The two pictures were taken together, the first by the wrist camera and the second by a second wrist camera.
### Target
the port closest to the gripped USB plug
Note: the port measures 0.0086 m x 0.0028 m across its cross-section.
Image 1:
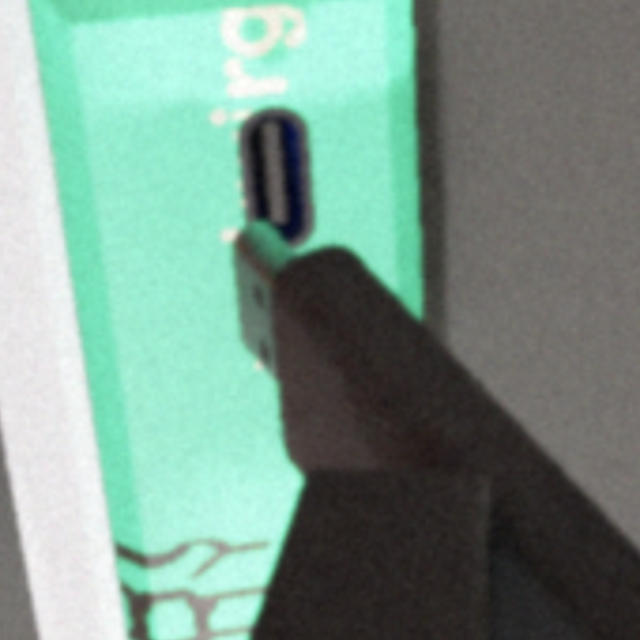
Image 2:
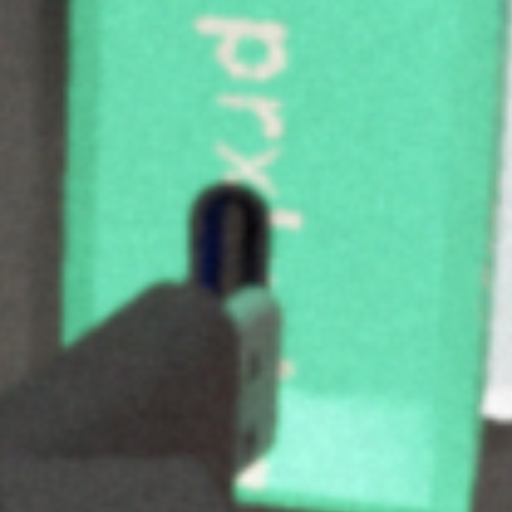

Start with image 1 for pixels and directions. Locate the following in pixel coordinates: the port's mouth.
[277, 181]
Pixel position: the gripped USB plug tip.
[254, 285]
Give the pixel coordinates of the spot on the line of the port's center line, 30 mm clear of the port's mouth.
[379, 528]
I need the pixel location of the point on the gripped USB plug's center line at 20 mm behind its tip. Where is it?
[444, 497]
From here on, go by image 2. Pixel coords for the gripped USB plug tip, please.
[258, 370]
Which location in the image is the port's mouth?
[228, 275]
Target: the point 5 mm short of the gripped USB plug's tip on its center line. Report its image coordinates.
[208, 411]
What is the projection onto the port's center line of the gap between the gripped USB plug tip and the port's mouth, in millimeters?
9.6 mm
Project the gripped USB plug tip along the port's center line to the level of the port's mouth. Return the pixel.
[286, 285]
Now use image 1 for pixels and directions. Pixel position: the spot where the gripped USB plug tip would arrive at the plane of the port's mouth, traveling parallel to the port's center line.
[227, 184]
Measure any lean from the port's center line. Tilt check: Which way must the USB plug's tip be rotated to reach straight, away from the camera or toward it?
The tip must be rotated 3.0° away from the camera.
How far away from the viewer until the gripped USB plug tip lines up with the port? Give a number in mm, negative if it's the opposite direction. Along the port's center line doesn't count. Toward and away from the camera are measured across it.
0.6
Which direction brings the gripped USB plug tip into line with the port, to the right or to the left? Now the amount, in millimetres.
right, 2.7 mm
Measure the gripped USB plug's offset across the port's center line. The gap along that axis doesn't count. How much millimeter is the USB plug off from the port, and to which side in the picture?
2.7 mm to the left
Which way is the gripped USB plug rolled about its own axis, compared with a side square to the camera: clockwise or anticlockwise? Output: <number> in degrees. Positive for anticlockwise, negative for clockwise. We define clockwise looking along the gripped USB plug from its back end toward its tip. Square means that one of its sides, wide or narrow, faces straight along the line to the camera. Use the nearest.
-28.9
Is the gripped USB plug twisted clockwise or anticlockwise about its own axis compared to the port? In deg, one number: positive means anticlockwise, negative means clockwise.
0.0
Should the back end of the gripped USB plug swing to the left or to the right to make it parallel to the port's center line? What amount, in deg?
left, 17.8°
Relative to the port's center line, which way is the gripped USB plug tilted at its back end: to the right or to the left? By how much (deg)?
right, 17.8°
